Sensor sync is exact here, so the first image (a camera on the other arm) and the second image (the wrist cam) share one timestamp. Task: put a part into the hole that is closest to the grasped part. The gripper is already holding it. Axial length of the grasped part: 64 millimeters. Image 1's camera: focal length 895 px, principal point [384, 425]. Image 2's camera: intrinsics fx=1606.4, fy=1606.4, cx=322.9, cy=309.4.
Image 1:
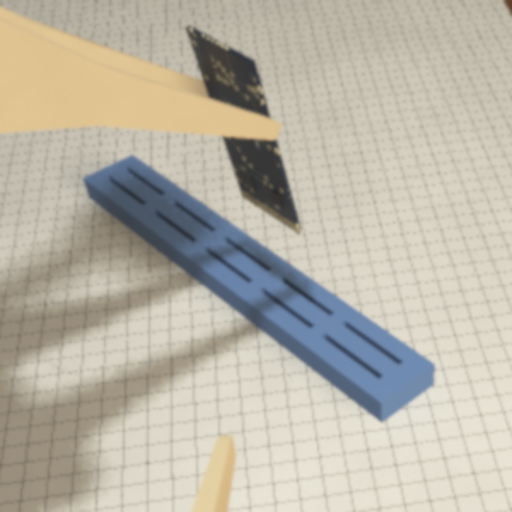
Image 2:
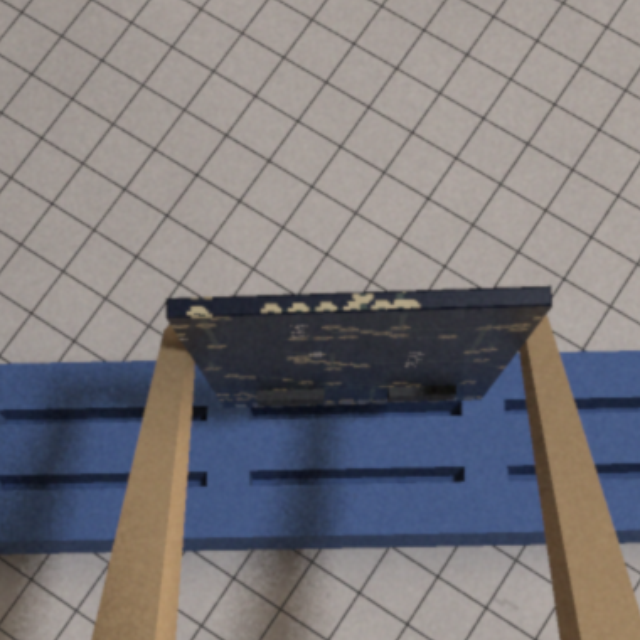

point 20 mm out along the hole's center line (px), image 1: [279, 264]
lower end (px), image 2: [352, 397]
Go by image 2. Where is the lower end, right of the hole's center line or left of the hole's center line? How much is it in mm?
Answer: left, 0.1 mm
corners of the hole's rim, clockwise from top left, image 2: [249, 470], [464, 466], [465, 482], [249, 486]
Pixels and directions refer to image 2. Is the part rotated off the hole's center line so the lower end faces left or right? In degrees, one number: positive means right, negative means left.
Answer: -1
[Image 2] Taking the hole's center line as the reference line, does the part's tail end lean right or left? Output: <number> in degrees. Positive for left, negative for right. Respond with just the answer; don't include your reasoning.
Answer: -1
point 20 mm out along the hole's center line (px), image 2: [355, 441]
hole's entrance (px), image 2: [356, 476]
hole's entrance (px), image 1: [285, 307]
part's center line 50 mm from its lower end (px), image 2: [357, 329]
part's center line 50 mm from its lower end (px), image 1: [232, 85]
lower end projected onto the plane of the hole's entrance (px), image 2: [356, 477]
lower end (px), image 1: [271, 214]
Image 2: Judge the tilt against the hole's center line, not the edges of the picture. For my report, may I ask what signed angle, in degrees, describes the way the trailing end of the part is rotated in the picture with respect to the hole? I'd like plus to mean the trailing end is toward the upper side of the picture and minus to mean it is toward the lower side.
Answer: -9°
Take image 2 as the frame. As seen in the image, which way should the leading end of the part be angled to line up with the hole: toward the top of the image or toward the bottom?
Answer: bottom
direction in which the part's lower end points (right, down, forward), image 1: [0.13, 0.55, 0.82]
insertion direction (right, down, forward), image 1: [0.03, 0.66, 0.75]
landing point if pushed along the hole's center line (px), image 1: [285, 307]
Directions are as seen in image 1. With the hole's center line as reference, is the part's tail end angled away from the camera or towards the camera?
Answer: towards
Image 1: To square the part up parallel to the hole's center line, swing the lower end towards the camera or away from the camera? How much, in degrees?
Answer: towards, 6 deg
